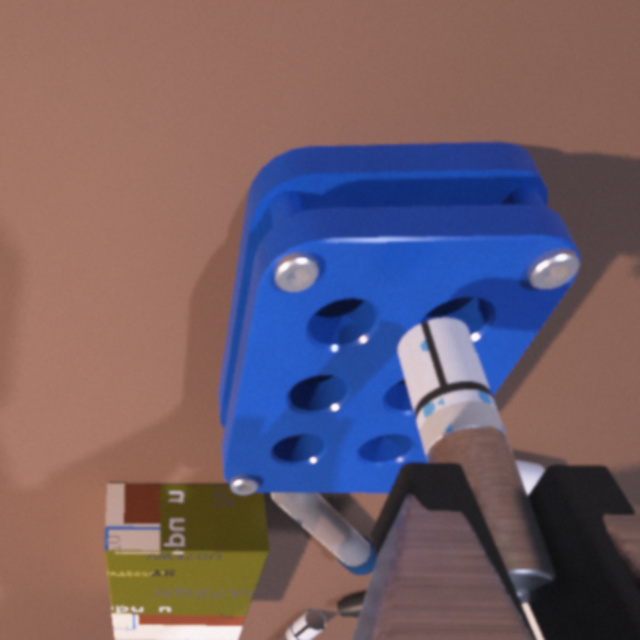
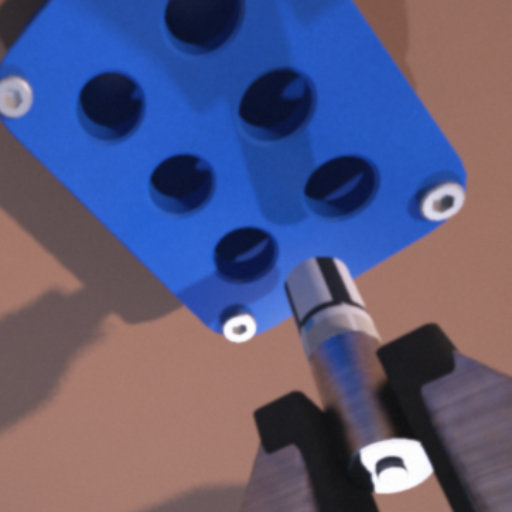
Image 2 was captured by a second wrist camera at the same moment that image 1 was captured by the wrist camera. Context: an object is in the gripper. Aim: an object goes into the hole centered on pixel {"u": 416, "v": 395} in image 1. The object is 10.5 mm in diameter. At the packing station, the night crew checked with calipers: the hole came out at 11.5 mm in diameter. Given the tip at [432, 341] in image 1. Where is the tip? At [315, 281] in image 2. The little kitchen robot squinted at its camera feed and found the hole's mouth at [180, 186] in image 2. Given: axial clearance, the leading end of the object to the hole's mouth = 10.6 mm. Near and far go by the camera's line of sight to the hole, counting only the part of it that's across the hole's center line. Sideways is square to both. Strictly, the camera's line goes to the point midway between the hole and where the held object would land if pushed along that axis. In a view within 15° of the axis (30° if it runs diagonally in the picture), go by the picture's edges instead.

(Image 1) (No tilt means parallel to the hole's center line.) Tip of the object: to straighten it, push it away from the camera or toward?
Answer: Toward
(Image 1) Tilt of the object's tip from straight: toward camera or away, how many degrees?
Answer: Away, 2°
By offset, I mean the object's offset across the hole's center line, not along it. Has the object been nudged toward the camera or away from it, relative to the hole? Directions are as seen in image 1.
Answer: Toward it
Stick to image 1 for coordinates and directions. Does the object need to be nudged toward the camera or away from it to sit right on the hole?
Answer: Away from it
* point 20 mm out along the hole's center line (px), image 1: [438, 478]
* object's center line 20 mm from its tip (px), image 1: [463, 439]
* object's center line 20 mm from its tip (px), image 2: [343, 351]
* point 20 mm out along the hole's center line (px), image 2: [183, 238]
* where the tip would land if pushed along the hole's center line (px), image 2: [304, 251]
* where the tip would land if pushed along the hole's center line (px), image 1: [418, 295]
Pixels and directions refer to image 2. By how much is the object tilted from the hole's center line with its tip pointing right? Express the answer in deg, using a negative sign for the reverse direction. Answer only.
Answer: -1
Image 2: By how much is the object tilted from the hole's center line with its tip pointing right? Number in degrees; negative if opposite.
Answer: -1
